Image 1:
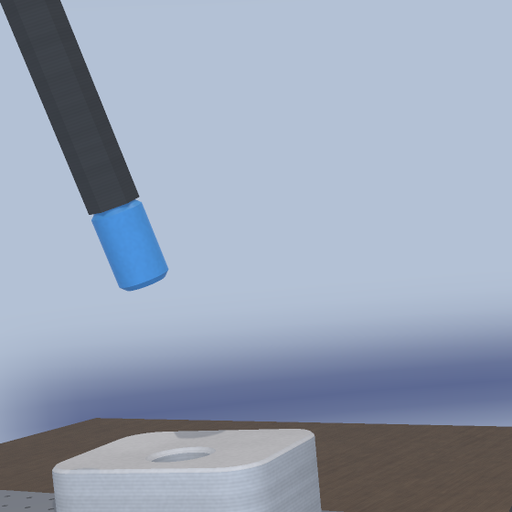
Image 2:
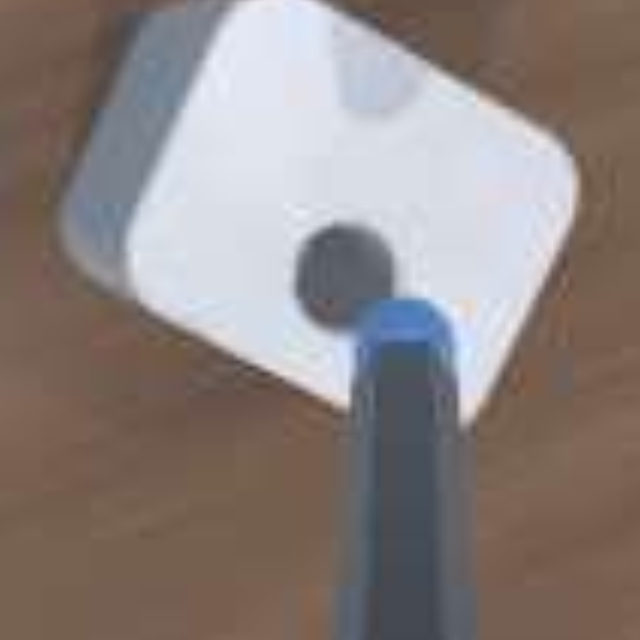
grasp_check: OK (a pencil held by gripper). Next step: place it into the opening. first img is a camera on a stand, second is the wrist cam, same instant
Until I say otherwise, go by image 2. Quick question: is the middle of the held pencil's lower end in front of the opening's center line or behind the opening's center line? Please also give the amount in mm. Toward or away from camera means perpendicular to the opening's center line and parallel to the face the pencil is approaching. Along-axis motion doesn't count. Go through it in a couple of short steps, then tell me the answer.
Image 2: leading end at (404, 344), opening at (348, 278)
Image 1: leading end at (146, 283), opening at (180, 454)
Let g be the gap along the axis, d the offset away from image 2's camera, and s the offset downward in image 2
s ≈ 3.9 mm
In image 2 it looks 6.7 mm out along the axis: 0.26 g + 0.96 d - 0.03 s = 6.7
In image 1 it looks 30.7 mm out along the axis: 0.98 g - 0.07 d - 0.17 s = 30.7
Solving: g = 31.9 mm, d = -1.5 mm
Answer: In front, 1.5 mm

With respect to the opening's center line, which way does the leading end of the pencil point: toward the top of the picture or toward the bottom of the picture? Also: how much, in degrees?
Up, 13°

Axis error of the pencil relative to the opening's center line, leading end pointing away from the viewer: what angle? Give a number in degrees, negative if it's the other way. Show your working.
Leading end at (404, 344)
50 mm back along its center line: (404, 516)
If it were straight, that would be at (595, 421)
The difference has a component of 134.5 px toward the viewer
At about 13.1 px/mm, that's 134.5 / 13.1 = 10.3 mm
Its back end leans asin(10.3 / 50) = 12° that way, so its leading end points away from the viewer
Answer: +12

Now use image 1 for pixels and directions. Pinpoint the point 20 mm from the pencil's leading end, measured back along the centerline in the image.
(102, 176)

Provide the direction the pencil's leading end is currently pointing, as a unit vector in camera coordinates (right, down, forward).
[0.31, 0.91, 0.27]

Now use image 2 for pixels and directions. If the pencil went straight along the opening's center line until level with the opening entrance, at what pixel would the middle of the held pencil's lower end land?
(321, 310)

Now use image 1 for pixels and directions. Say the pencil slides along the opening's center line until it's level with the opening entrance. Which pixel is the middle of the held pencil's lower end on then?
(164, 459)

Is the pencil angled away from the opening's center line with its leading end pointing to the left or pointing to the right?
Right

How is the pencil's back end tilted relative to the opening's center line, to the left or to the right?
Left
